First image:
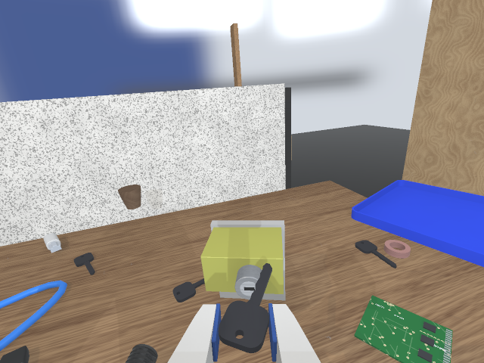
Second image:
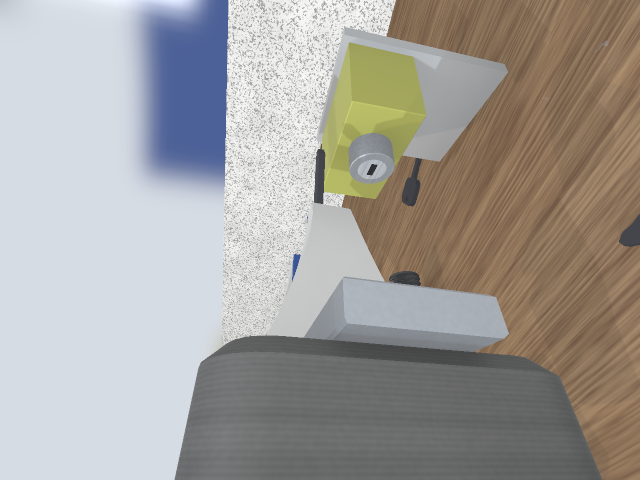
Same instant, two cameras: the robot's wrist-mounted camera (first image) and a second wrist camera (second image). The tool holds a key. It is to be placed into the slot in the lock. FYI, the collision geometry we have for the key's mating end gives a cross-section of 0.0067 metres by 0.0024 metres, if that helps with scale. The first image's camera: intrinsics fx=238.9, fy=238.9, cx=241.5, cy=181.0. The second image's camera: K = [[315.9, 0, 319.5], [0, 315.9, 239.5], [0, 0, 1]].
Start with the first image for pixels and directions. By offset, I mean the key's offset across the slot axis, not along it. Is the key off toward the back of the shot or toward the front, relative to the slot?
Toward the front
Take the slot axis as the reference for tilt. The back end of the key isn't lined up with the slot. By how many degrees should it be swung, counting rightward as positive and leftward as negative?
+14°
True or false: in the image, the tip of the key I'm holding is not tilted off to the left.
True
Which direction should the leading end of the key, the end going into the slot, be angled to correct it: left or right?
left
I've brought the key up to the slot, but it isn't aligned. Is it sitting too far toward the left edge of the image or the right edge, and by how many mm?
The right edge, 10 mm
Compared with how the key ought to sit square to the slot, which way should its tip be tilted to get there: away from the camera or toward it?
Away from the camera
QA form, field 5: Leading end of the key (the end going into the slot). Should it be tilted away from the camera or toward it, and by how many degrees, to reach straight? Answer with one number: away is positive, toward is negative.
3°
